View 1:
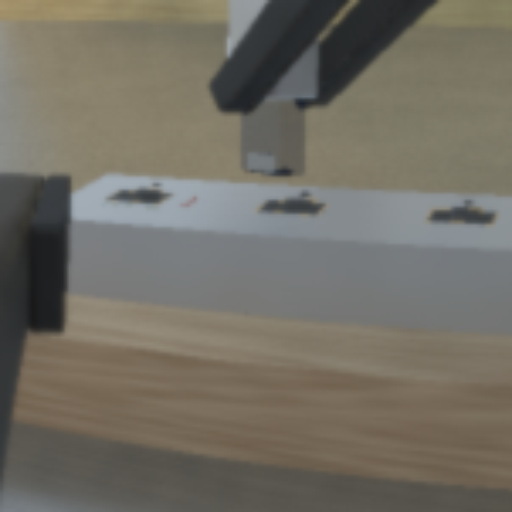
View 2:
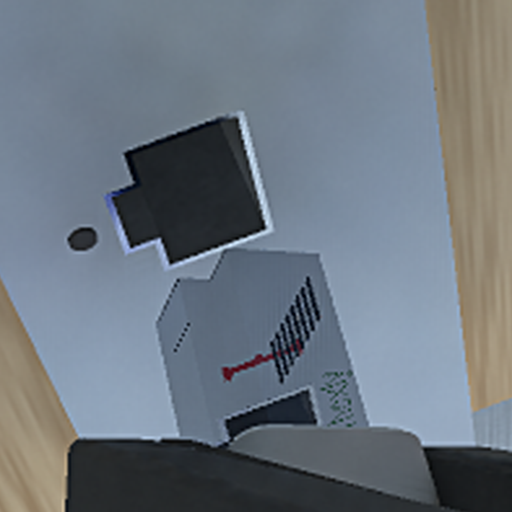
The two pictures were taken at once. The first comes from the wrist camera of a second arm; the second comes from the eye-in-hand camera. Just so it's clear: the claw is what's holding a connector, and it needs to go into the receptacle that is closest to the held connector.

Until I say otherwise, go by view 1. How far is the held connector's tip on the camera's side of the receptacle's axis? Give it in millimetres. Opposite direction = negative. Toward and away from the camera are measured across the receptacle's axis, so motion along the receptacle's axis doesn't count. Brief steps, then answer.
View 1: tip at (272, 172), receptacle at (292, 207)
View 2: tip at (242, 303), receptacle at (201, 193)
Let g be the gap along the axis, d the offset away from view 1's camera, and s the offset to the right in view 1
s ≈ -3.6 mm
In view 1 it looks 7.2 mm out along the axis: 0.95 g + 0.3 d = 7.2
In view 2 it looks -0.3 mm across the axis (right is positive): -0.96 d - 0.27 s = -0.3
Solving: g = 7.2 mm, d = 1.3 mm
Final answer: -1.3
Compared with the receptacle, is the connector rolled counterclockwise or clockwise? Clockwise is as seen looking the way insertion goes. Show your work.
Across its tip, its midline runs from (255, 174) to (288, 169)
Matched to the receptacle, that would run from (264, 175) to (279, 169)
So it's rolled about 29° clockwise
Final answer: clockwise
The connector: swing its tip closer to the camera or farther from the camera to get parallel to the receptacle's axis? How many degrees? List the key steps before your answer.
If it were straight, the connector would be seen about 75° from end-on
It's seen about 81° from end-on
Its tail end leans 81 - 75 = 6° farther from the camera, so its tip points closer to the camera
Final answer: 6° farther
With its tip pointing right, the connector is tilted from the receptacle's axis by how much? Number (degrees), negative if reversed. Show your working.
Tip at (272, 172)
10 mm back along its center line: (272, 121)
If it were straight, that would be at (270, 122)
The difference has a component of 1.9 px right
At about 5.07 px/mm, that's 1.9 / 5.07 = 0.4 mm
Its tail end leans asin(0.4 / 10) = 2° that way, so its tip points left
Final answer: -2
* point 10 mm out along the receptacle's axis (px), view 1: (290, 159)
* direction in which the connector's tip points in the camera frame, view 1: [-0.02, 1.00, 0.07]
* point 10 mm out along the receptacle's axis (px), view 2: (247, 302)
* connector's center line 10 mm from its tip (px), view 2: (273, 425)
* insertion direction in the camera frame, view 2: [-0.29, -0.74, 0.61]
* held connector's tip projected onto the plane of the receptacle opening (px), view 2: (211, 227)
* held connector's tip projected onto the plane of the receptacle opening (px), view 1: (274, 206)
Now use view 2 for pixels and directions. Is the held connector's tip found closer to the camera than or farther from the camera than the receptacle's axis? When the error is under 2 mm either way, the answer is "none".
farther
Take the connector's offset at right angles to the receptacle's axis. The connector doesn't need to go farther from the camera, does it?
No, it doesn't.
